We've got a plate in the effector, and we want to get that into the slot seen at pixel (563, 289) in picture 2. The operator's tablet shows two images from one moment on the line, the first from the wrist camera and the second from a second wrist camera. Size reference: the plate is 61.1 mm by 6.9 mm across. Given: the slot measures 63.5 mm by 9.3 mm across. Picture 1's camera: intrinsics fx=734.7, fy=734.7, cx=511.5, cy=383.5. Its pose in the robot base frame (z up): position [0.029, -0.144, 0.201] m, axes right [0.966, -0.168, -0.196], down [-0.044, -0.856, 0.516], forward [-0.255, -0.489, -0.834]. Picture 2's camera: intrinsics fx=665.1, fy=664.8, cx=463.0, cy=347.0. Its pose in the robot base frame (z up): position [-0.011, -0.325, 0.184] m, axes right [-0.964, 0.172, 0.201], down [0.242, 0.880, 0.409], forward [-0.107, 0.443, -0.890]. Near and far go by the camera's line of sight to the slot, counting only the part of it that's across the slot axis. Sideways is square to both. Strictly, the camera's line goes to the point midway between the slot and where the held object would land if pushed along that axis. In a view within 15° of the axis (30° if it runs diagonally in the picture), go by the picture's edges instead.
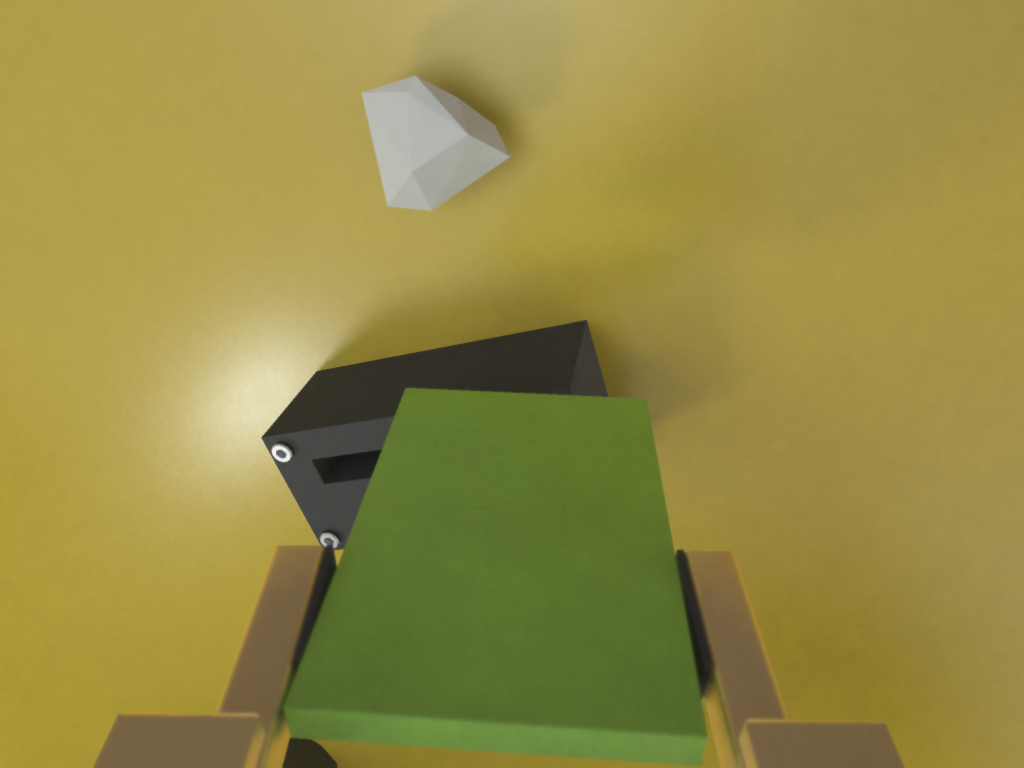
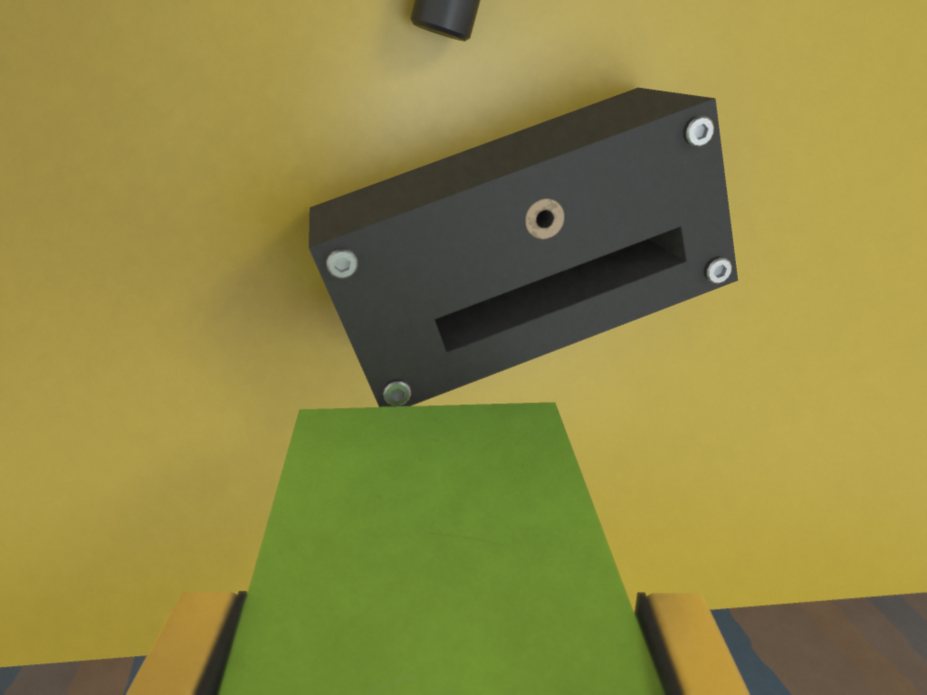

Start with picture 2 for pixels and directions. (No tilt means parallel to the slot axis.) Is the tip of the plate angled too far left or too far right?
Too far right

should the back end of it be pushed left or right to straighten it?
right

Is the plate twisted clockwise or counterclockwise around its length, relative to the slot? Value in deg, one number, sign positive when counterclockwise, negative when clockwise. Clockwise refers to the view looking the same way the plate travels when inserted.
-18

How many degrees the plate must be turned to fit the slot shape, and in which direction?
18° counterclockwise

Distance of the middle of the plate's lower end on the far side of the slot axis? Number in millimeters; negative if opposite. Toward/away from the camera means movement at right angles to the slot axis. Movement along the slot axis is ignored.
8.1

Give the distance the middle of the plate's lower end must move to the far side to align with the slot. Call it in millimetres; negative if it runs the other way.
-8.1

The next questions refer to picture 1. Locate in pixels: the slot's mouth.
[411, 459]

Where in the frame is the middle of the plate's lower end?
[525, 404]

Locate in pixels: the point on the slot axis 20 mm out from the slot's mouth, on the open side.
[387, 504]

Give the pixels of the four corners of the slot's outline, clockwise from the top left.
[311, 459], [508, 431], [518, 458], [324, 484]

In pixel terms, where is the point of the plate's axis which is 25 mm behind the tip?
[519, 462]

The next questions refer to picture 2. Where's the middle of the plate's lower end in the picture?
[429, 417]

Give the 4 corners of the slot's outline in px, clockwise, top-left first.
[434, 319], [680, 226], [686, 261], [446, 352]

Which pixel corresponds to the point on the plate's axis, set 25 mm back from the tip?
[432, 482]

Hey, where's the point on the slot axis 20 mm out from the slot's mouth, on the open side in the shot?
[594, 320]

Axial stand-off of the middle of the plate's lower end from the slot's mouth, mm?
6.5 mm

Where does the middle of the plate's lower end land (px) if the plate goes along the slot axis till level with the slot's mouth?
[425, 404]

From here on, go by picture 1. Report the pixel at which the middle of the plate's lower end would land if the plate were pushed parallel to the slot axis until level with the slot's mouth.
[529, 391]

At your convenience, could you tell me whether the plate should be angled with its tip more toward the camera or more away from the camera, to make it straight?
Toward

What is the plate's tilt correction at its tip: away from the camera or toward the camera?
The tip needs 4° toward the camera.

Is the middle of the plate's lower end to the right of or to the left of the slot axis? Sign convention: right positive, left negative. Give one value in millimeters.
22.4

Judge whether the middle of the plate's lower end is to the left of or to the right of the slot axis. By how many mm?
22.4 mm right
